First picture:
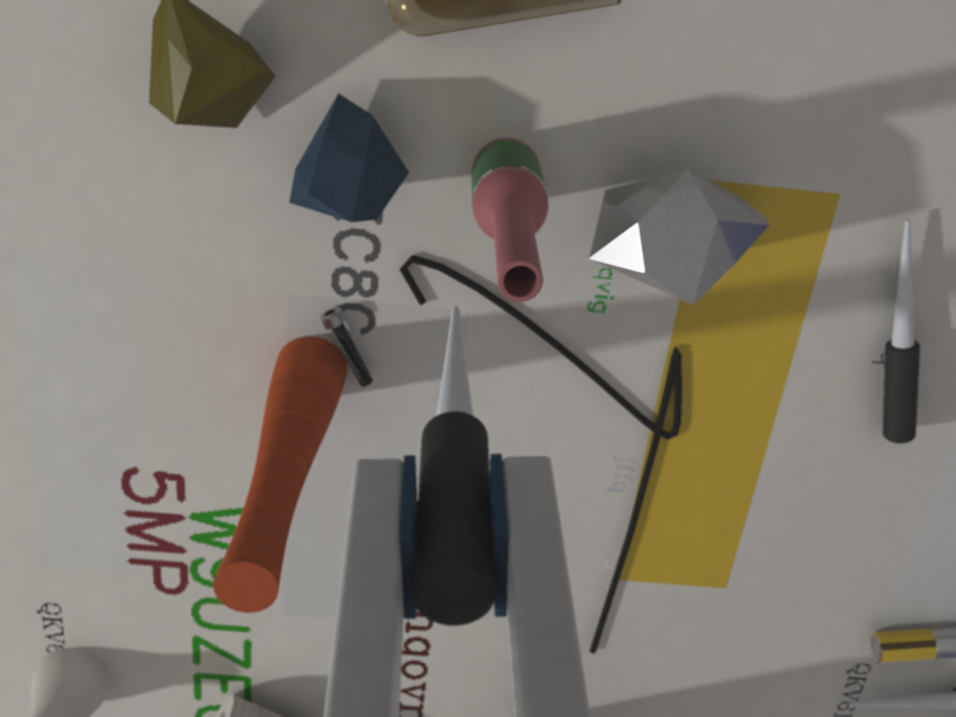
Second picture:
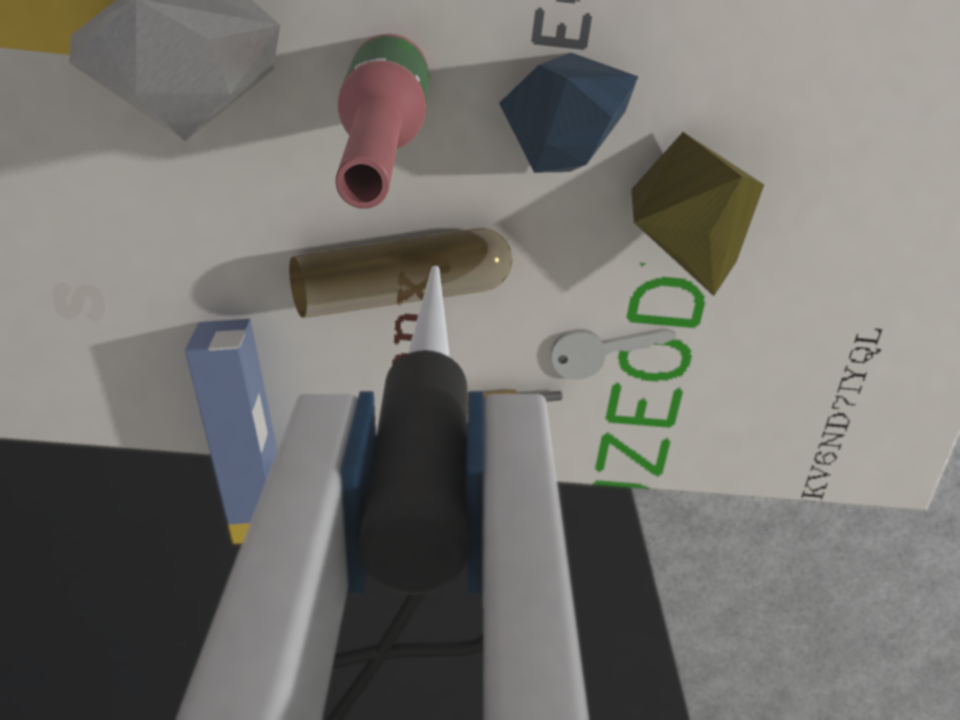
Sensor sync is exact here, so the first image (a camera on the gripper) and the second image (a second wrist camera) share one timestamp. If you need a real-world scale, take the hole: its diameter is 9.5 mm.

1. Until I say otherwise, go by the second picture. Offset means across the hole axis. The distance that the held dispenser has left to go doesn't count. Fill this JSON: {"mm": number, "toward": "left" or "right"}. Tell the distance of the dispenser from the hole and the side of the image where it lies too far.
{"mm": 19, "toward": "right"}

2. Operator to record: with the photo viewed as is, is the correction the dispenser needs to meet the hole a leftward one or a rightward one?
Leftward

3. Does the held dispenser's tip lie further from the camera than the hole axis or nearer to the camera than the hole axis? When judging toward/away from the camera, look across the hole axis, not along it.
further

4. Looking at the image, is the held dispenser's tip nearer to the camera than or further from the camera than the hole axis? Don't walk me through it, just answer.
further

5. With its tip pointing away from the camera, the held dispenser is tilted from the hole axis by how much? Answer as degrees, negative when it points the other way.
4

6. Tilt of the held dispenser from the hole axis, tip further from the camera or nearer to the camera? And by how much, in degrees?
4 deg further

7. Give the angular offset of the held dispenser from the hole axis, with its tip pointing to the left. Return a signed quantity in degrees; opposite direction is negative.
-1

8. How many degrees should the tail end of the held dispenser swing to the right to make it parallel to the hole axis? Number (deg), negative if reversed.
1

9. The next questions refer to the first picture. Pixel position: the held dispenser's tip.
(455, 309)

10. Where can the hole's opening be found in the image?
(520, 281)

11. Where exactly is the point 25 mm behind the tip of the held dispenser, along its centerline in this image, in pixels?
(455, 361)

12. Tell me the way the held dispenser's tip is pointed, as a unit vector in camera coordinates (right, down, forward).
[-0.02, -0.52, 0.85]

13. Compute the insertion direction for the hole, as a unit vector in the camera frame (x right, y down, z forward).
[-0.01, -0.46, 0.89]

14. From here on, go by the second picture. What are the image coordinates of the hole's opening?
(362, 183)

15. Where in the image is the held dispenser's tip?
(435, 269)

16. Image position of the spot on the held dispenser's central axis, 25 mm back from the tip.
(431, 316)

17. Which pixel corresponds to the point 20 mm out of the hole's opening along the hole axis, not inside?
(354, 214)

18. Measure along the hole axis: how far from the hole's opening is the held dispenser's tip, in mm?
34 mm

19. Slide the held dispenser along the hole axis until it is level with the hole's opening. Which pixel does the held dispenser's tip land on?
(438, 211)

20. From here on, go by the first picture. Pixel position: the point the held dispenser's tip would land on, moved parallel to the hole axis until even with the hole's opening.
(456, 258)
